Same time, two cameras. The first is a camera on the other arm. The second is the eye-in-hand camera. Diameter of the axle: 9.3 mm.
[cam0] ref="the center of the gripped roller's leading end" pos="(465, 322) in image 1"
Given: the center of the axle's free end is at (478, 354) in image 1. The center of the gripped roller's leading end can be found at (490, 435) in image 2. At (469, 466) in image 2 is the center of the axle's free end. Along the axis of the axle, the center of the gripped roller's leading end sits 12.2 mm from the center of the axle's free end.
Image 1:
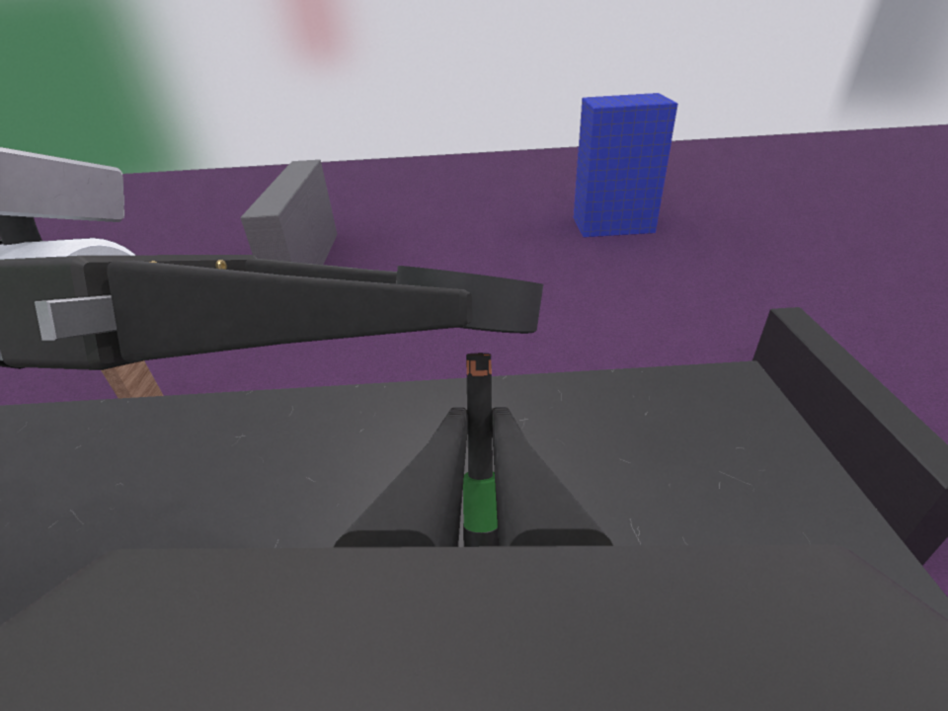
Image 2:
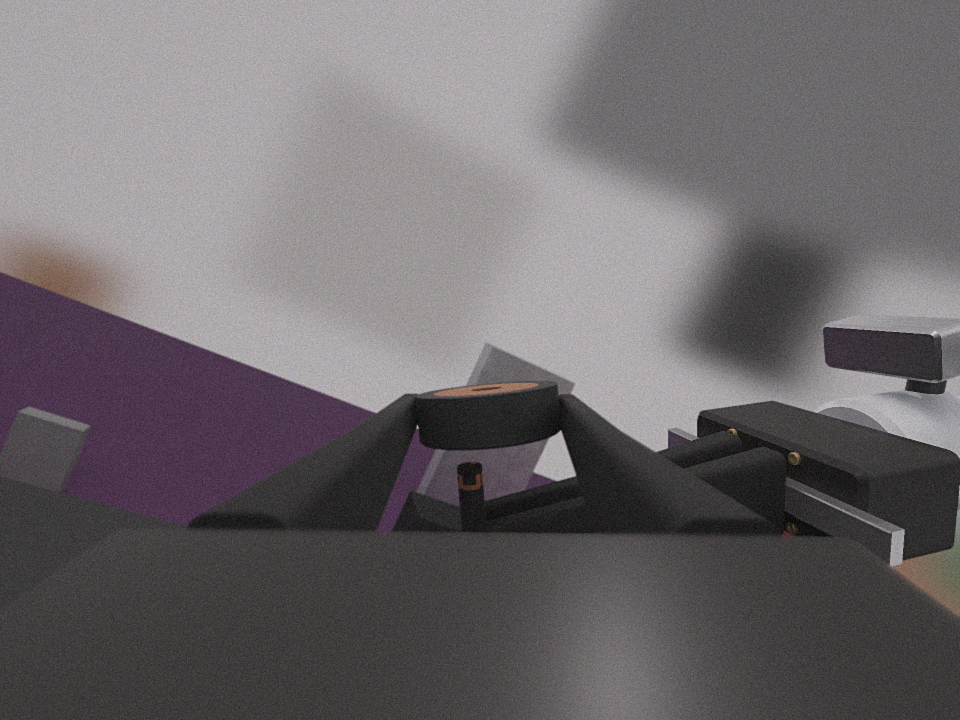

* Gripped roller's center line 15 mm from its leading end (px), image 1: (470, 279)
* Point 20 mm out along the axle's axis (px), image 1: (477, 299)
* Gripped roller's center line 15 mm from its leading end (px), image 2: (486, 393)
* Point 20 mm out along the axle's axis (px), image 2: (465, 413)
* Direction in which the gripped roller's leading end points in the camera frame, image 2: [0.09, 1.00, 0.03]
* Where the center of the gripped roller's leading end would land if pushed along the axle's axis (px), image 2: (492, 467)
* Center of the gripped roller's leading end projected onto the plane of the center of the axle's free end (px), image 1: (465, 357)
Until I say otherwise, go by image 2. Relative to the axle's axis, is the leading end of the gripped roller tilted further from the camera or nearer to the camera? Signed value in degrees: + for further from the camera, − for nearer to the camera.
-8
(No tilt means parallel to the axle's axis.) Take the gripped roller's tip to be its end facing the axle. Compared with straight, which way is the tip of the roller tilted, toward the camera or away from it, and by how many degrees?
Toward the camera, 8°
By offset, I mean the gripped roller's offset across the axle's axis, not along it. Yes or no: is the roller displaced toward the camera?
Yes
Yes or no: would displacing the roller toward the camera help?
No
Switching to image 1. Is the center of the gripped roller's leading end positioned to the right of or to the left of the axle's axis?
Left
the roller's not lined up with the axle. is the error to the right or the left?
to the left
